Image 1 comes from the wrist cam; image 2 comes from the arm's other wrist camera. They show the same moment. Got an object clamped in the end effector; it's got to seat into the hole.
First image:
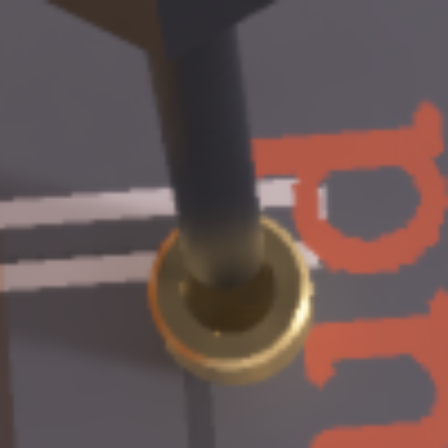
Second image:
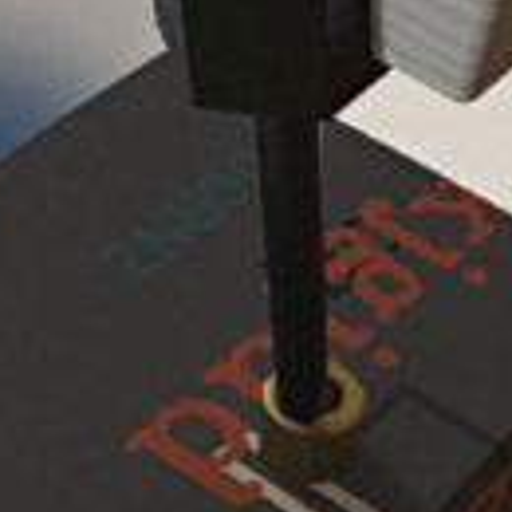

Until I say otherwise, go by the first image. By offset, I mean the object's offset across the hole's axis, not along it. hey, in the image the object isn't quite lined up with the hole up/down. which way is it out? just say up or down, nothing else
up

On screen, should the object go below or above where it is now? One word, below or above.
below

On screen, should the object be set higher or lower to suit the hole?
lower

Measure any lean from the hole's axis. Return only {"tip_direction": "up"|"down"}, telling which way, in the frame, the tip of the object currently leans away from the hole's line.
{"tip_direction": "down"}

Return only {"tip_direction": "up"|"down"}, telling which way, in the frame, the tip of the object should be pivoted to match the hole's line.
{"tip_direction": "up"}

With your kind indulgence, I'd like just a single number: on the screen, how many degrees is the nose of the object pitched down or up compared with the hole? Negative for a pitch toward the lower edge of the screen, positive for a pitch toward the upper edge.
-12°
